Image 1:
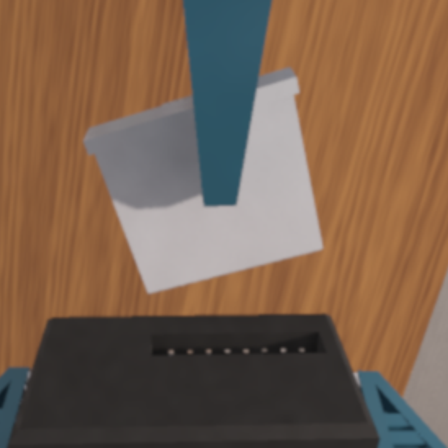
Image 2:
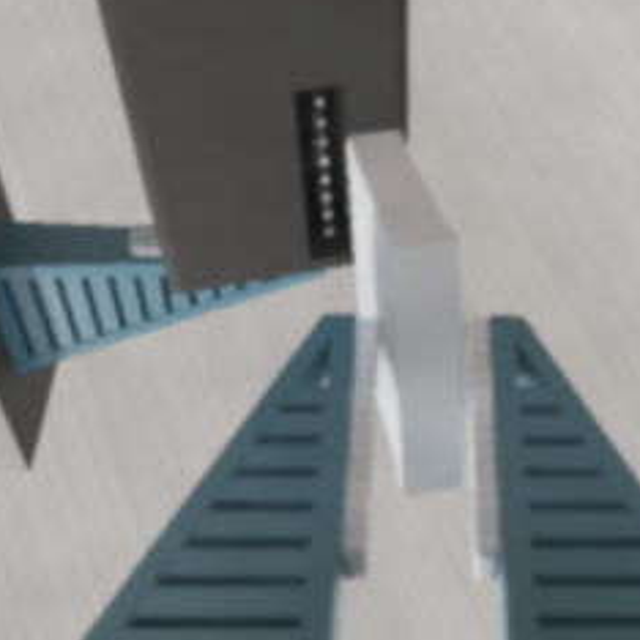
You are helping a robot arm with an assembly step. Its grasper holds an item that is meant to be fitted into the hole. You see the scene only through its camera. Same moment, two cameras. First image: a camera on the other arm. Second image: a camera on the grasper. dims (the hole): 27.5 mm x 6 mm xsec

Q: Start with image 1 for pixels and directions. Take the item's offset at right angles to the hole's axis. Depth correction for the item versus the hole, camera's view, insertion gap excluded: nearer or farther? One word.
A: nearer

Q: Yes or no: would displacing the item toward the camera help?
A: Yes

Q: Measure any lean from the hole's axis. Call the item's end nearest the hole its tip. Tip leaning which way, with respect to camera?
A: Away from the camera.

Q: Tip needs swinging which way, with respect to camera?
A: Toward the camera.

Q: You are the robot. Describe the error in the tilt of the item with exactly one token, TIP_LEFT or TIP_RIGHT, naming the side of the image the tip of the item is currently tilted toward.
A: TIP_RIGHT

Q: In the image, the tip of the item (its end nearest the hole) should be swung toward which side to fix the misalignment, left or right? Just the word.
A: left

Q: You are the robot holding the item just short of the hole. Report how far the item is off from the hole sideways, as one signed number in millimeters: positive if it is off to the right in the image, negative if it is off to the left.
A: -1.2 mm

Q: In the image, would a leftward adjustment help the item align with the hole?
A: No

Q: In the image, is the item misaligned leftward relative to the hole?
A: Yes

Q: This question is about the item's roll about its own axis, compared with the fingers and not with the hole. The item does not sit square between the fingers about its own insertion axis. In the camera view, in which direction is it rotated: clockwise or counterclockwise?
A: Counterclockwise
